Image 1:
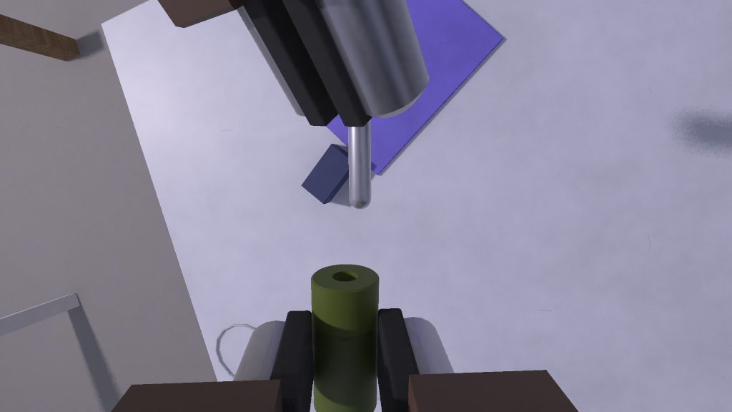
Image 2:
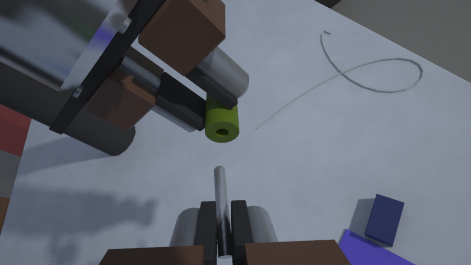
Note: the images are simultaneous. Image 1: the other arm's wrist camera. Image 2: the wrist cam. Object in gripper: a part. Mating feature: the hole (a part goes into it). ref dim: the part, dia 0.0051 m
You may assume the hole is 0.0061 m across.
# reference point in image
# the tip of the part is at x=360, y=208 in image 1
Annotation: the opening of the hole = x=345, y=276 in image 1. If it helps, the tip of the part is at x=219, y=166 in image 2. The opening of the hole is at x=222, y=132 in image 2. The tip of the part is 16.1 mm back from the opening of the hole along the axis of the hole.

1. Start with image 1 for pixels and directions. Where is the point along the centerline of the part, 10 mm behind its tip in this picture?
x=359, y=165
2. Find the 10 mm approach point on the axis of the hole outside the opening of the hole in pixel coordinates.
x=345, y=235
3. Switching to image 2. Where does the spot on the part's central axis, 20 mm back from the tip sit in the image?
x=222, y=211
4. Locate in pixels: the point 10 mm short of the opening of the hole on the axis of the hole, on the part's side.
x=222, y=150
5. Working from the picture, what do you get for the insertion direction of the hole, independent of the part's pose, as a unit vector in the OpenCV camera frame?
[-0.05, -0.76, 0.64]
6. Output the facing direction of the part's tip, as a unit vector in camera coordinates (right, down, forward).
[-0.10, -0.78, 0.62]
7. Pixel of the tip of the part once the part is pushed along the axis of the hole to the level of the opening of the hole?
x=219, y=137
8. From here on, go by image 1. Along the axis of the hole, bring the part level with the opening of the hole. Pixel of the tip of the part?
x=359, y=273
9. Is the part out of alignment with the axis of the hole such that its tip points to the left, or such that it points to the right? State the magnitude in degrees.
1° right
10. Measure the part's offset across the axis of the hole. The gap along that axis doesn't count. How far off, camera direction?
2 mm too far from the camera.
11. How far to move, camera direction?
2 mm toward the camera.
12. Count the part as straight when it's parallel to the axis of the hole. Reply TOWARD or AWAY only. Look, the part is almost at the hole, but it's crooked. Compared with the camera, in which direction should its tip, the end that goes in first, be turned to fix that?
AWAY
